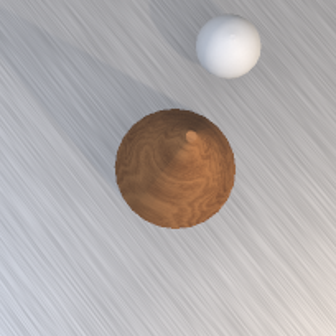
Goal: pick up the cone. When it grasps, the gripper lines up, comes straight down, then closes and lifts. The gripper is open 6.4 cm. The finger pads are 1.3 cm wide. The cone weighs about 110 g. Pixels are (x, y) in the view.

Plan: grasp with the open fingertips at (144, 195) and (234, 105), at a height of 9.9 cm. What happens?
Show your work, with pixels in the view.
Way in: clear.
The fingers overlap it by 1.9 cm from their tips.
Width at the pads: 1.6 cm
Once gripped, the pads press on it about 15° from head-on.
Weight: about 110 g
Center of mass: (178, 160), 0.2 cm horizontally from the middle of where it's gripped
The pads can hold that.
Answer: It's held firmly, and lifts cleanly.
